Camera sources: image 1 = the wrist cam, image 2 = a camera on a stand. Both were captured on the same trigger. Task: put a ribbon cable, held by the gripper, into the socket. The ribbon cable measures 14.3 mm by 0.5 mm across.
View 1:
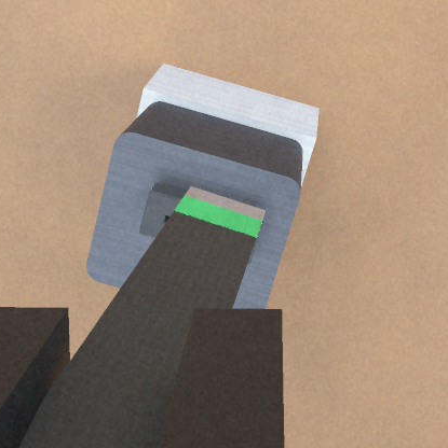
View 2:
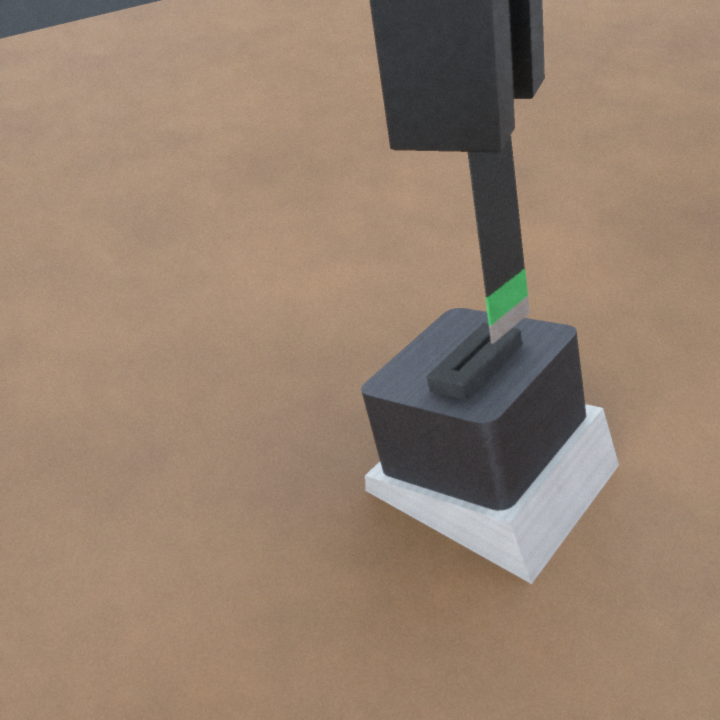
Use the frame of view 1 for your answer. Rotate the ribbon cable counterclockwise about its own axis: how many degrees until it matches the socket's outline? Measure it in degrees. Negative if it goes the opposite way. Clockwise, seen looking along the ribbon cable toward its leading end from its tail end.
0

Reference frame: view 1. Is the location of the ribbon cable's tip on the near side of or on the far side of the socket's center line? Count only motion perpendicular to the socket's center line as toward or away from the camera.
near side

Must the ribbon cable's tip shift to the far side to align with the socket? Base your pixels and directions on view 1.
yes

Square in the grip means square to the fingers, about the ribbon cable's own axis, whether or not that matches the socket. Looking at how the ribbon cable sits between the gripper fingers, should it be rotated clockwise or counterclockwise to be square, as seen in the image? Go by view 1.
Counterclockwise

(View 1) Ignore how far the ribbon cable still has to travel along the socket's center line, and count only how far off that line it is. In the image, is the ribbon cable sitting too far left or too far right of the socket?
Right

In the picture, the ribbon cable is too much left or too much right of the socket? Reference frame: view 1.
Too much right

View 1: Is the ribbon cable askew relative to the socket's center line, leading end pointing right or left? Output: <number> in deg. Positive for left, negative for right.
-4

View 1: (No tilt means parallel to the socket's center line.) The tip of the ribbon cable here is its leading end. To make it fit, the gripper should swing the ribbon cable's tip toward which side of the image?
Left
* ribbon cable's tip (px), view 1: (227, 199)
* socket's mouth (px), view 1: (199, 229)
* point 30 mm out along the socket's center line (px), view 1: (162, 323)
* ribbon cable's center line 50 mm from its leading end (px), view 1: (118, 414)
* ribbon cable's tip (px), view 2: (510, 327)
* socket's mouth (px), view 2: (474, 351)
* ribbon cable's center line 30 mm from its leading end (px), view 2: (494, 185)
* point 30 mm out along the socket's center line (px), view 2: (451, 227)
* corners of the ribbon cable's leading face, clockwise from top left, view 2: (491, 343), (527, 312), (529, 312), (493, 343)
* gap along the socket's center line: 10.8 mm
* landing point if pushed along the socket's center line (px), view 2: (518, 372)
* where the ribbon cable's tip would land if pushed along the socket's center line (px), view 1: (235, 175)
